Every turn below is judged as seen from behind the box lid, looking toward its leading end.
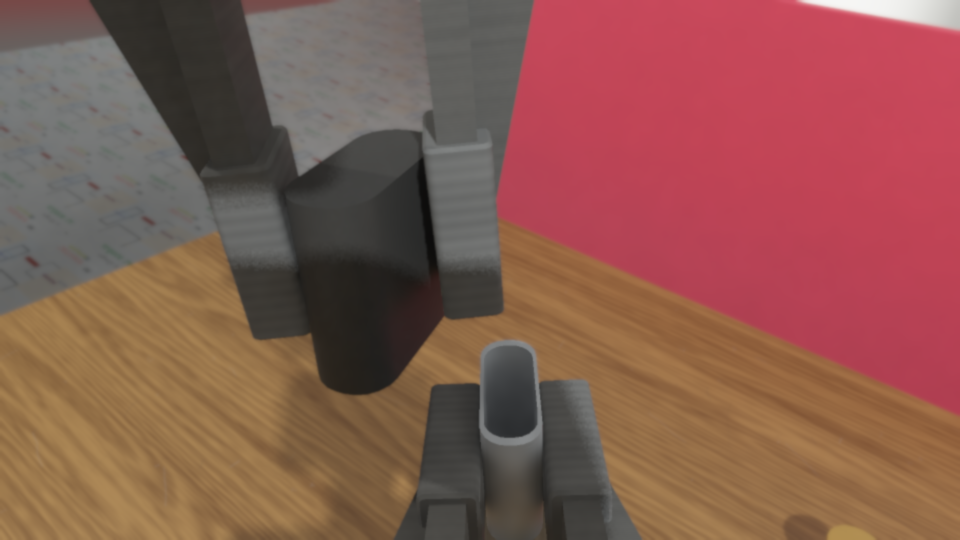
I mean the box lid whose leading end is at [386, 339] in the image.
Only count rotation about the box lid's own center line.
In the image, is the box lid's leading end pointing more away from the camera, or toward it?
Away
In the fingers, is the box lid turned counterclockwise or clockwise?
Clockwise
